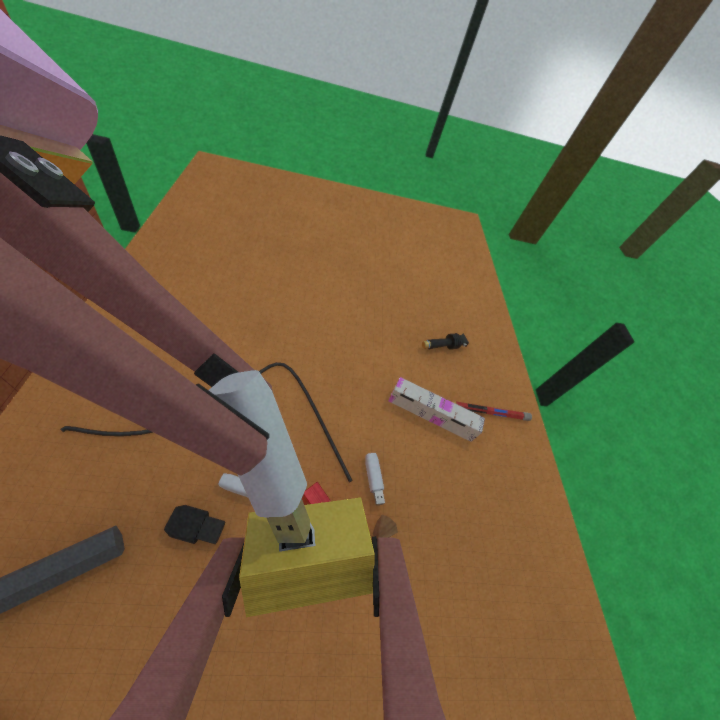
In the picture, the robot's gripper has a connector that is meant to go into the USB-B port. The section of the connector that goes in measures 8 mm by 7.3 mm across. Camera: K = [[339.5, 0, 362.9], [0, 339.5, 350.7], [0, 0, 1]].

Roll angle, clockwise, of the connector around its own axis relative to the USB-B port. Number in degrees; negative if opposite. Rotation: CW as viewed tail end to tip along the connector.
22
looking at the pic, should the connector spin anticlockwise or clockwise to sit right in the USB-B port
anticlockwise
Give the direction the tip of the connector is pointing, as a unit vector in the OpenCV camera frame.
[0.24, 0.91, 0.35]
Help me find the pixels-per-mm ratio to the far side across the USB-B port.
3.1
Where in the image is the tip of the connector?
(296, 531)
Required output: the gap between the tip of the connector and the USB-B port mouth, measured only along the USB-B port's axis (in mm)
1.2 mm
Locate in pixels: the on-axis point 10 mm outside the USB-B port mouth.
(295, 507)
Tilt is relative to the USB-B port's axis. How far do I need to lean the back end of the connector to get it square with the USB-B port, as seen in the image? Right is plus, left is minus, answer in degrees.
14°
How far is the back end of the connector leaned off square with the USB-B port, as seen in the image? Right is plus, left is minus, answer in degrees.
-14°
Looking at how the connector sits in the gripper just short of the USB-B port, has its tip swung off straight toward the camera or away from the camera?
Its tip has swung 5° toward the camera.
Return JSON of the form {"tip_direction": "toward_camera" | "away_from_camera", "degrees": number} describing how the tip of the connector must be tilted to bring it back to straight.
{"tip_direction": "away_from_camera", "degrees": 5}
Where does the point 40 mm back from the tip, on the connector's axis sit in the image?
(244, 407)
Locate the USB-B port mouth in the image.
(297, 534)
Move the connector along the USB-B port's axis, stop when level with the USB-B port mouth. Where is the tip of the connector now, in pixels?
(296, 534)
